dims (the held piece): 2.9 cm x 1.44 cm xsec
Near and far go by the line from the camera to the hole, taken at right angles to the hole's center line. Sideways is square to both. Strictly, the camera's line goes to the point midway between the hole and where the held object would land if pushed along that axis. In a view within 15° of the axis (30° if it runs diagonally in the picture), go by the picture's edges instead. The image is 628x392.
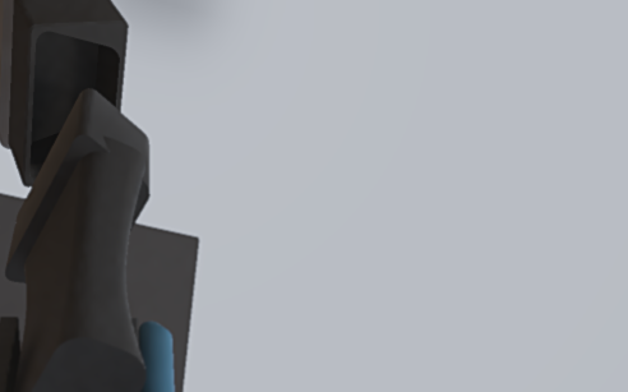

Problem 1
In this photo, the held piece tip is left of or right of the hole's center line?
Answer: left
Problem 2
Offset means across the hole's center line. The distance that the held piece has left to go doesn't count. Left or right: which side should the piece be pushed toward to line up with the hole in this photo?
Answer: right
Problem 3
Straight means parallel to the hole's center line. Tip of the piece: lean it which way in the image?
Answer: Left
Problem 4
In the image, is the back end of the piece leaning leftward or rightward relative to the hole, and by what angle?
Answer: Leftward, 16.0°
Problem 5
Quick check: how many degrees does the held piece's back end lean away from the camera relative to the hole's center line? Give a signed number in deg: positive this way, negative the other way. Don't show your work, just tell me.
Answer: -8.5
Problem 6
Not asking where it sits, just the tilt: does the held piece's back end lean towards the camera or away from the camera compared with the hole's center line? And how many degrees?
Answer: towards, 8.5°
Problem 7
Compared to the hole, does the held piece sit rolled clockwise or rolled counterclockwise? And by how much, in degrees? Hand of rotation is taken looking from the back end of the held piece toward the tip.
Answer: clockwise, 21.1°
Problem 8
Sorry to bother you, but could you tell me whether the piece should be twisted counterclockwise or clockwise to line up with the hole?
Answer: Counterclockwise
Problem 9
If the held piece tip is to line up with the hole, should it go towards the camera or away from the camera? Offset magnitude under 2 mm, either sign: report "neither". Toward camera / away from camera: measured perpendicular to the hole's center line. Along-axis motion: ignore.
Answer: towards
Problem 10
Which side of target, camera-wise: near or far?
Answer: Far.
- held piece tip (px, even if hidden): x=87, y=168
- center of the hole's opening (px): x=74, y=106
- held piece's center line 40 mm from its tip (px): x=70, y=335
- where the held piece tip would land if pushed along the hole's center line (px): x=72, y=136
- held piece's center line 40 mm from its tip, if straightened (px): x=165, y=333
